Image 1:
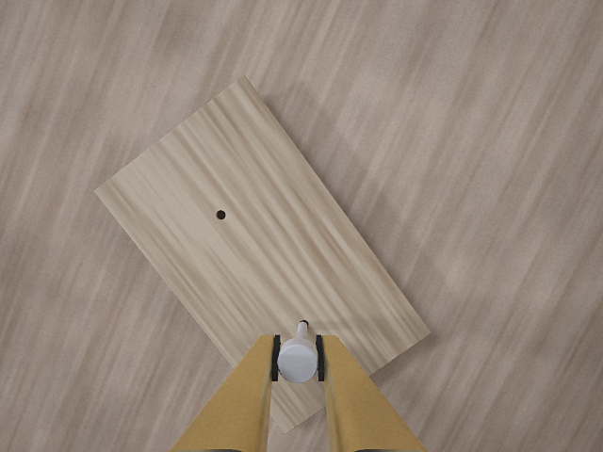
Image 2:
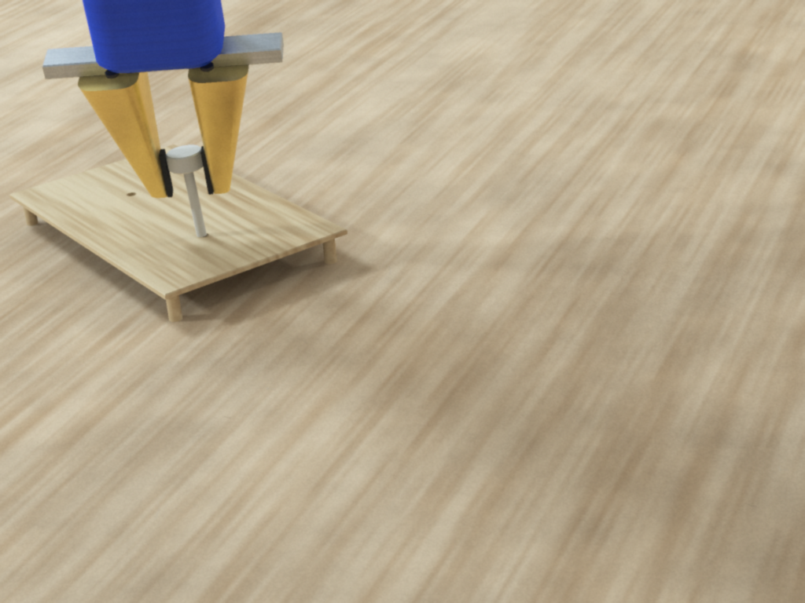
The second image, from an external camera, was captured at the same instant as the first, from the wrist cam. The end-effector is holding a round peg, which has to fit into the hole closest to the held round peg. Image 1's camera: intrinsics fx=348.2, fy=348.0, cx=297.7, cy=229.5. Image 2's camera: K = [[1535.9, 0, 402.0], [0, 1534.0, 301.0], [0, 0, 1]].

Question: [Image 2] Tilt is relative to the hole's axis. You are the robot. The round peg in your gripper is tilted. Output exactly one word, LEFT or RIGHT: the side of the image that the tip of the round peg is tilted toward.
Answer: RIGHT
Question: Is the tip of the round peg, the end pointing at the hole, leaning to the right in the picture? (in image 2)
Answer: Yes
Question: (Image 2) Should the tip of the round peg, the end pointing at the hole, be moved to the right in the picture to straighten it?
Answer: No
